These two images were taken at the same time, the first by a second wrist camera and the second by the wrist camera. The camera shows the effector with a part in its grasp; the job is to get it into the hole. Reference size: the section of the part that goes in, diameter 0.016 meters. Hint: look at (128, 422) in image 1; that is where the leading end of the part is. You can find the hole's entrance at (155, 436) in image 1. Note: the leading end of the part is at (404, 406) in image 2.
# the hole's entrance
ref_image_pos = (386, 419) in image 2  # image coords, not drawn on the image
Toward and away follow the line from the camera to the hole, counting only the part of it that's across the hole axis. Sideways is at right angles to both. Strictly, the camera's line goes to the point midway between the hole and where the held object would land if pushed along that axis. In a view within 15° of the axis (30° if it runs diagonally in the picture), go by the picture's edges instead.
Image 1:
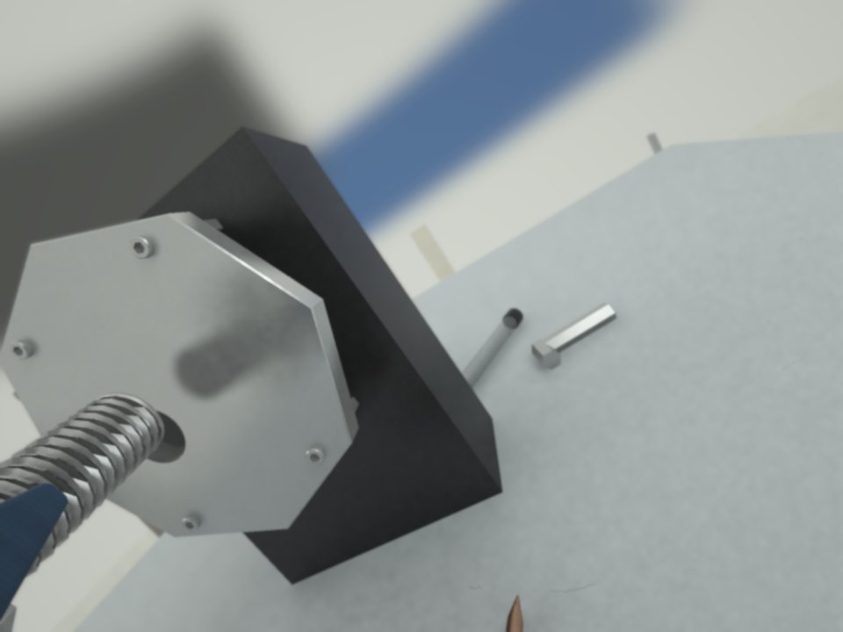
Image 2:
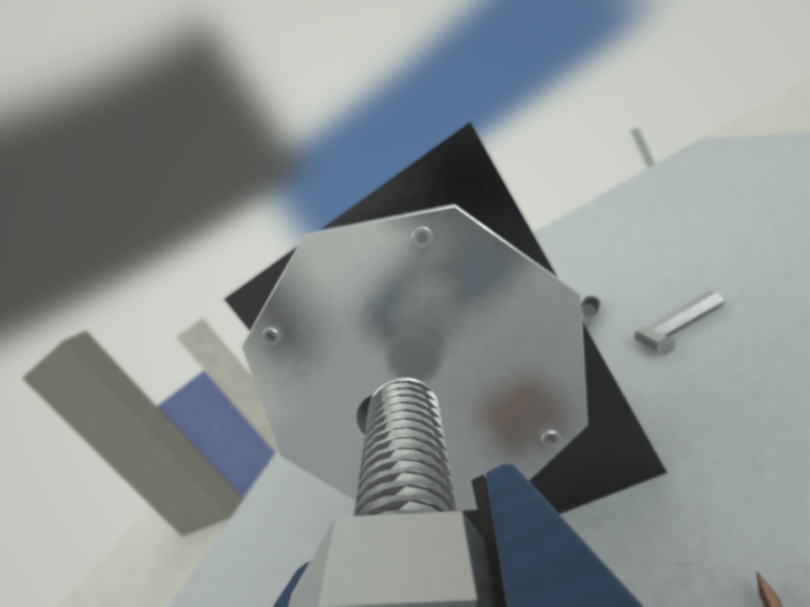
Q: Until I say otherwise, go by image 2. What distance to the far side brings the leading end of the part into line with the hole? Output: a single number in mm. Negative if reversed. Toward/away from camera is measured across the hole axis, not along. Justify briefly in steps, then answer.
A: Image 2: tip at (404, 406), hole at (386, 419)
Image 1: tip at (128, 422), hole at (155, 436)
Let g be the gap along the axis, d the offset away from image 2's camera, and s the offset to the right in image 2
s ≈ 3.6 mm
In image 2 it looks -3.7 mm out along the axis: 0.59 g + 0.81 d - 0.02 s = -3.7
In image 1 it looks -5.8 mm across the axis (down is positive): 0.66 d + 0.75 s = -5.8
Solving: g = 11.5 mm, d = -12.9 mm
Answer: 12.9
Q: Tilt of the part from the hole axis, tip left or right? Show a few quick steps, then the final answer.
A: Tip at (404, 406)
30 mm back along its center line: (405, 524)
If it were straight, that would be at (385, 519)
The difference has a component of 20.4 px right
At about 6.77 px/mm, that's 20.4 / 6.77 = 3.0 mm
Its rear end leans asin(3.0 / 30) = 6° that way, so its tip points left
Answer: left
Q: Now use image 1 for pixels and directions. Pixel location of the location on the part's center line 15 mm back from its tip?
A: (69, 471)
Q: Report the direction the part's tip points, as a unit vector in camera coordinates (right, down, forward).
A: [0.00, -0.34, 0.94]
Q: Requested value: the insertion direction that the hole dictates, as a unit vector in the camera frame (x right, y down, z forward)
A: [0.10, -0.32, 0.94]
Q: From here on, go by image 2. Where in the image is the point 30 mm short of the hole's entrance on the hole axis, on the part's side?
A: (364, 513)
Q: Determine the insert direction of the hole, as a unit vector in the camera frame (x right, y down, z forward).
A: [0.10, -0.32, 0.94]
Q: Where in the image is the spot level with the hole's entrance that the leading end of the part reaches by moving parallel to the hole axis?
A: (408, 380)
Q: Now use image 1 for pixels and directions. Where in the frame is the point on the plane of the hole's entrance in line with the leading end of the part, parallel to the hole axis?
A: (167, 395)
